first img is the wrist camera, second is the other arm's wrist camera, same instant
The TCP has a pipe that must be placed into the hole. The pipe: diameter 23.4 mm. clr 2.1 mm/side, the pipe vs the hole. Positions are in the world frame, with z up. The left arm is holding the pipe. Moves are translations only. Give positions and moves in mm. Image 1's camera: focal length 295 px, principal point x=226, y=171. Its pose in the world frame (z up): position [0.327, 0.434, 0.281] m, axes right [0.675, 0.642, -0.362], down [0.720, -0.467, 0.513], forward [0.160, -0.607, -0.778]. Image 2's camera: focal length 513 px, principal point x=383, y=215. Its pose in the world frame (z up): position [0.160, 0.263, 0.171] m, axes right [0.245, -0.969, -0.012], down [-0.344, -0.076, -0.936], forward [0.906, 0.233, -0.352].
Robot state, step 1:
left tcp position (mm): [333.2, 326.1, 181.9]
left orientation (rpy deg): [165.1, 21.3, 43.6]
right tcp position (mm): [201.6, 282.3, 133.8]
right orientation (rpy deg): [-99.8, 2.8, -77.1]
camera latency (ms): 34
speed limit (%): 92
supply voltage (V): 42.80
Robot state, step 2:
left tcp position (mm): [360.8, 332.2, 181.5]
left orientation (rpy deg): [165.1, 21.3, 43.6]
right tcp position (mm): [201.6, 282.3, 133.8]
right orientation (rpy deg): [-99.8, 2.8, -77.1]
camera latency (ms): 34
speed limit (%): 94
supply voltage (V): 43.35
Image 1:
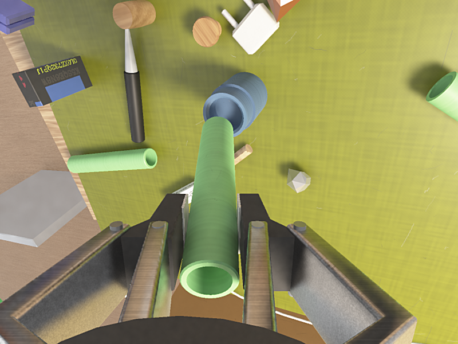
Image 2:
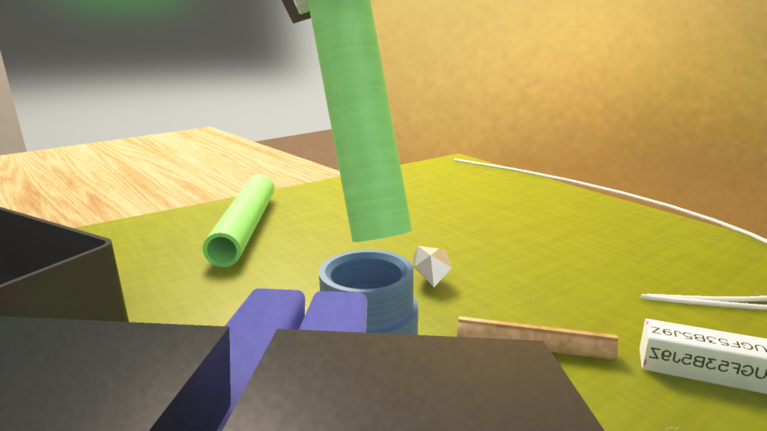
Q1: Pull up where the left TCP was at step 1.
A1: [333.2, 326.1, 181.9]
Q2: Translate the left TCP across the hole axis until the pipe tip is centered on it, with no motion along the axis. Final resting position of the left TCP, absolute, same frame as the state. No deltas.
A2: [356.3, 337.7, 181.5]
